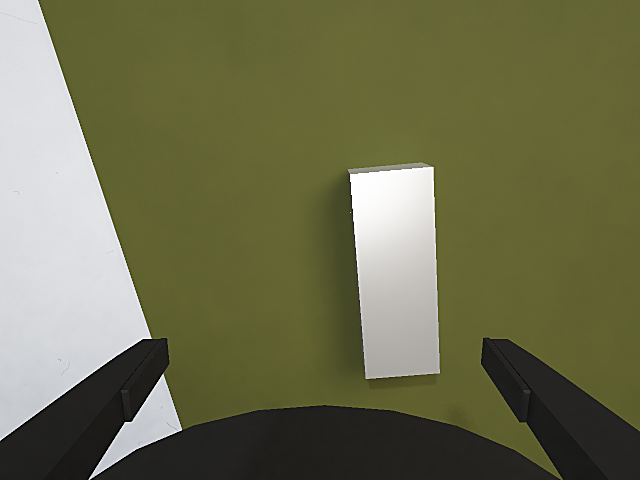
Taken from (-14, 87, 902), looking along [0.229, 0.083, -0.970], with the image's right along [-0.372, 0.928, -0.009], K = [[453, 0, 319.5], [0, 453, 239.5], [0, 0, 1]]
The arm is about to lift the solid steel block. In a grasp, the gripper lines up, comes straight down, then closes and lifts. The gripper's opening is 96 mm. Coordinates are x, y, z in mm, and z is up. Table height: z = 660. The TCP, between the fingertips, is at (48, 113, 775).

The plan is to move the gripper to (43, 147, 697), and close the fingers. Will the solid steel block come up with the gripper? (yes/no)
no

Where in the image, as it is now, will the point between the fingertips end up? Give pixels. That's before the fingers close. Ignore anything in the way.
(395, 287)
